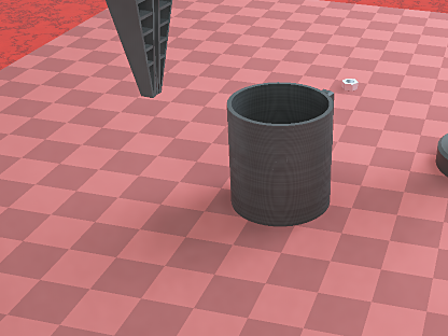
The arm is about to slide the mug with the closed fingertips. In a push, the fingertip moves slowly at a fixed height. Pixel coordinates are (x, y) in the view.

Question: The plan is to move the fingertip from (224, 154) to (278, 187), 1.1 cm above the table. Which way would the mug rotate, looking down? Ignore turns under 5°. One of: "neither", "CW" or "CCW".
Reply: CCW
